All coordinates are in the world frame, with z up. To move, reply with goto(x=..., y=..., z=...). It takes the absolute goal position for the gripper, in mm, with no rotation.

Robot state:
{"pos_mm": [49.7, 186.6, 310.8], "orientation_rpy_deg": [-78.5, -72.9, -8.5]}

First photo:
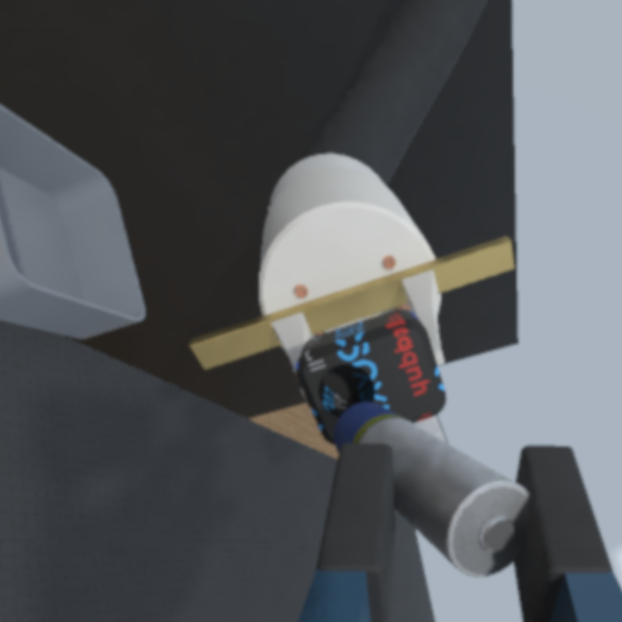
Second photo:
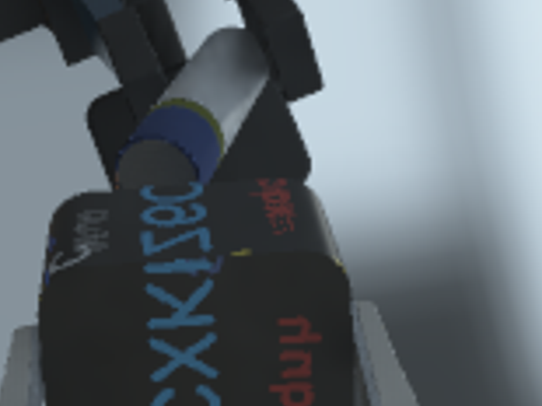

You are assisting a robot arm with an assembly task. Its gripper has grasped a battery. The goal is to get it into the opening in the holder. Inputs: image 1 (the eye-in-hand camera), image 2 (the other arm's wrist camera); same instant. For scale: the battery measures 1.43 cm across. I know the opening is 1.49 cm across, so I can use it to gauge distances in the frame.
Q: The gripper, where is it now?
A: [49.7, 186.6, 310.8]
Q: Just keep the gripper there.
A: goto(x=49.7, y=186.6, z=310.8)
